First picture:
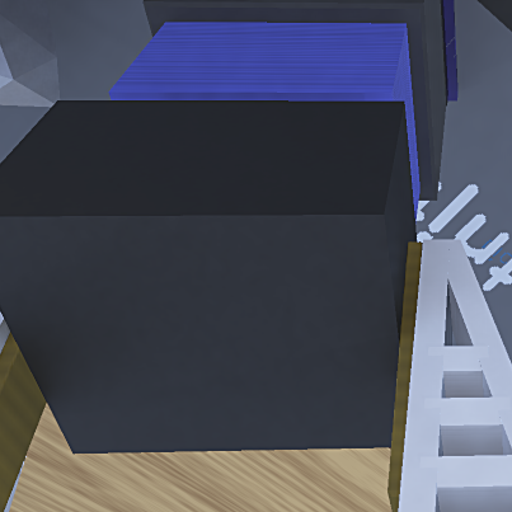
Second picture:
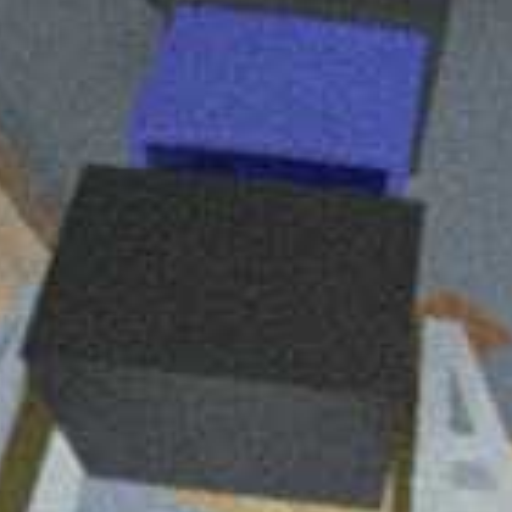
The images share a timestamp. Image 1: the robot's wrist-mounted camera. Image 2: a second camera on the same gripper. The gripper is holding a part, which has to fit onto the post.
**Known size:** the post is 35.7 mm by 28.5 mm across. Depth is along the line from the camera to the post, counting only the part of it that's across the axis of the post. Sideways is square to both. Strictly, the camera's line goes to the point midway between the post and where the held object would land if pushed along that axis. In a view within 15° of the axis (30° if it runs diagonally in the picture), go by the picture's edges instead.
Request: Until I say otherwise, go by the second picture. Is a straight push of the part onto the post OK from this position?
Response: Yes. It's lined up and straight, so slide it straight on.
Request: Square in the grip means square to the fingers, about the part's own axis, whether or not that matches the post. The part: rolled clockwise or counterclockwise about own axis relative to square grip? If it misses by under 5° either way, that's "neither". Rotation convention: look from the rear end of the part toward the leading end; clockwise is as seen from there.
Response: neither
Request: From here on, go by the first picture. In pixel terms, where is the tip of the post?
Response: (272, 190)
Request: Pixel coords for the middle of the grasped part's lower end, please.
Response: (261, 219)
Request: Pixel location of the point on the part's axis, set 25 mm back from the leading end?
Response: (213, 342)
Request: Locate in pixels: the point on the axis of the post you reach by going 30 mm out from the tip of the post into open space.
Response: (219, 327)
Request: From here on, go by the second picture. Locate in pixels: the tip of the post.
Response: (265, 216)
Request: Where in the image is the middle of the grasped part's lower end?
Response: (255, 261)
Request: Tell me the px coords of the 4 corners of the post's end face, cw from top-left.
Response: (125, 130), (408, 162), (386, 291), (151, 263)
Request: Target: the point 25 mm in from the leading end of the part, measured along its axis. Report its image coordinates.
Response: (221, 438)
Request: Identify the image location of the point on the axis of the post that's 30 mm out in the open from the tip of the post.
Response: (224, 418)
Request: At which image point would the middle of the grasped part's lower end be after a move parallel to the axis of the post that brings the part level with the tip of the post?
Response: (265, 216)
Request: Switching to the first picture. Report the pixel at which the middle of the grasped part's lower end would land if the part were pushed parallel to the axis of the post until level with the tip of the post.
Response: (272, 190)
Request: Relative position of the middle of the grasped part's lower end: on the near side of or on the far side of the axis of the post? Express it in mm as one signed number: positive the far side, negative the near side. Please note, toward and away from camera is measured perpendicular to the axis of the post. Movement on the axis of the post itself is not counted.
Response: 0
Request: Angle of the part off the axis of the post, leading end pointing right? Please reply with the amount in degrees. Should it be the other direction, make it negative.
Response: 0
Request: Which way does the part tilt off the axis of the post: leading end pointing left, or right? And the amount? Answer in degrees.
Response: 0°
